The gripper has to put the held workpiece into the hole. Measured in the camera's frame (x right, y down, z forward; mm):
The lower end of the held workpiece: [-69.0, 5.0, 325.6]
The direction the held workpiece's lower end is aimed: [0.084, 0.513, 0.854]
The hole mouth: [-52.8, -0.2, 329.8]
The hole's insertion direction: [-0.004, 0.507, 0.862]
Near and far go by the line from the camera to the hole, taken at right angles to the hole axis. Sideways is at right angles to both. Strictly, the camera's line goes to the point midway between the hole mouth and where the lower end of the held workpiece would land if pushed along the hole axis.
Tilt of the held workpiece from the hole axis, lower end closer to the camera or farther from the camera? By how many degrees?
2 degrees closer

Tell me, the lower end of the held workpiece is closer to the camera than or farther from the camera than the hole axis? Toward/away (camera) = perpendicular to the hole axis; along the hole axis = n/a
Closer

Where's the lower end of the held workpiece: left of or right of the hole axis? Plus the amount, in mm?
17.5 mm left
